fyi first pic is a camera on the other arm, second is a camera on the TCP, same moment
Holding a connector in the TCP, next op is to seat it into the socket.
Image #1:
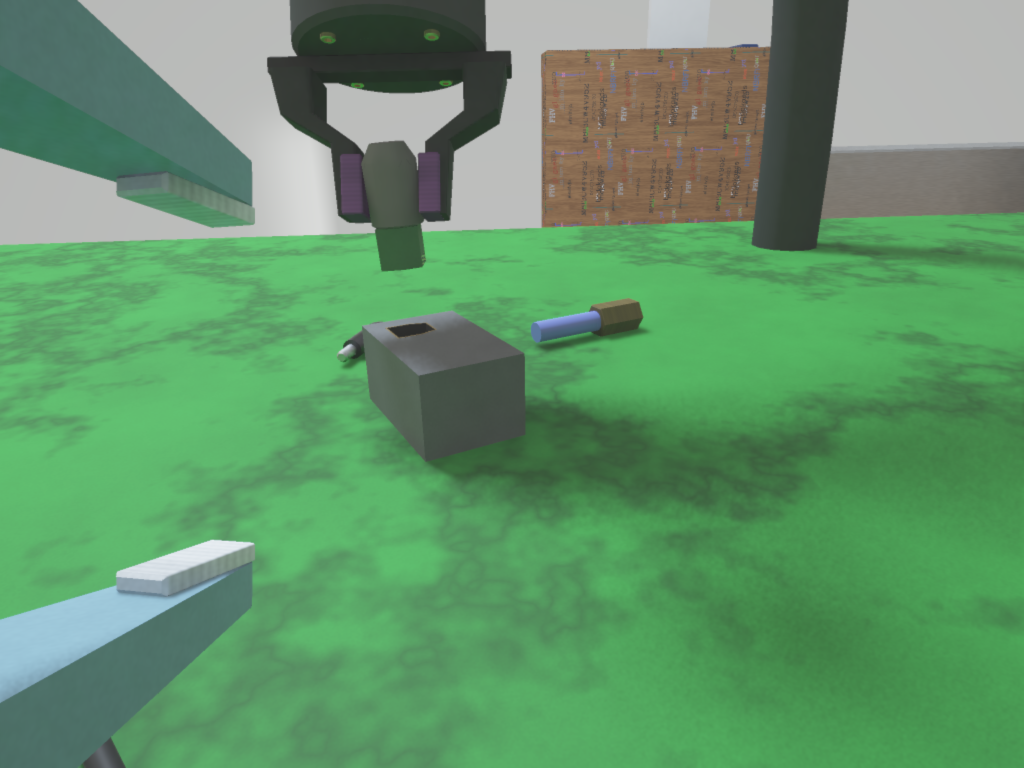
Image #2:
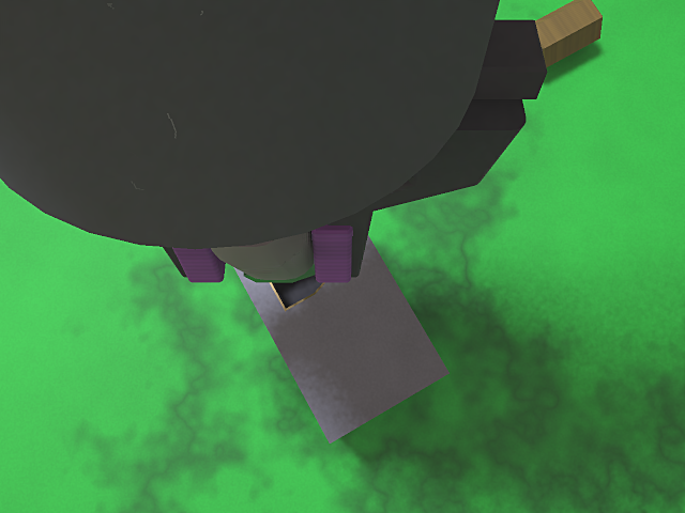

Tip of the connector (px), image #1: (404, 265)
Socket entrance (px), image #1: (411, 329)
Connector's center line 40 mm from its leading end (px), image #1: (387, 152)
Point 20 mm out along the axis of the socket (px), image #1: (407, 278)
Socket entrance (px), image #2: (297, 274)
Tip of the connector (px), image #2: (286, 256)
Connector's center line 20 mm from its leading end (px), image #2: (272, 242)
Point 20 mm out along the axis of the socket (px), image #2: (291, 263)
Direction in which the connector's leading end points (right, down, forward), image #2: [0.06, 0.15, 0.99]
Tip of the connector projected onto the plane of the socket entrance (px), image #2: (294, 270)
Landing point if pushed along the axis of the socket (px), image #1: (410, 328)
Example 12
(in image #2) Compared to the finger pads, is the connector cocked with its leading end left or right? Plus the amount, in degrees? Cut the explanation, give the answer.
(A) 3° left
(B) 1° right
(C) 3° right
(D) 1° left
C
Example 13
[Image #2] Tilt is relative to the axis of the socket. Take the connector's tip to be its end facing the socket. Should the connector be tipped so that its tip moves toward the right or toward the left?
Its tip should move toward the left.
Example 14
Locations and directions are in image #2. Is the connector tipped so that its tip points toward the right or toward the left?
Its tip points toward the right.
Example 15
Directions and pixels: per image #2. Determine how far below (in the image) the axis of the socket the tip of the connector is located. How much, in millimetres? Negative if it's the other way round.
-1.3
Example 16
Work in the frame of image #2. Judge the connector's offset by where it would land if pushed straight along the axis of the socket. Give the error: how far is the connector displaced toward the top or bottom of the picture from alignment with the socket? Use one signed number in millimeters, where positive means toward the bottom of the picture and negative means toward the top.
-1.3 mm
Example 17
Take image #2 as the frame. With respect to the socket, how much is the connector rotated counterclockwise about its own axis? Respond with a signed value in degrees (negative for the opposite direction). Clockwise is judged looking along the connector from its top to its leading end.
-30
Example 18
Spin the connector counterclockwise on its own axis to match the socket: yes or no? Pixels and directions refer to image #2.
Yes
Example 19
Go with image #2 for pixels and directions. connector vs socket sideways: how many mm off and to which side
0.9 mm, left
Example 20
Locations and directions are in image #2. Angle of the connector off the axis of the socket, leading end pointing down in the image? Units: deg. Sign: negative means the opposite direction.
-1
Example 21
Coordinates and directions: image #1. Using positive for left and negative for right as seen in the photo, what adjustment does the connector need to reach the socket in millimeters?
-0.6 mm
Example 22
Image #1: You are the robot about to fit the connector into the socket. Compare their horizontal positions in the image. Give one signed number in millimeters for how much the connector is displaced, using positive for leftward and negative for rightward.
+0.6 mm
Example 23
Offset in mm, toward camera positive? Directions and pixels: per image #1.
-1.4 mm
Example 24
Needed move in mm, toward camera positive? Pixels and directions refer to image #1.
1.4 mm
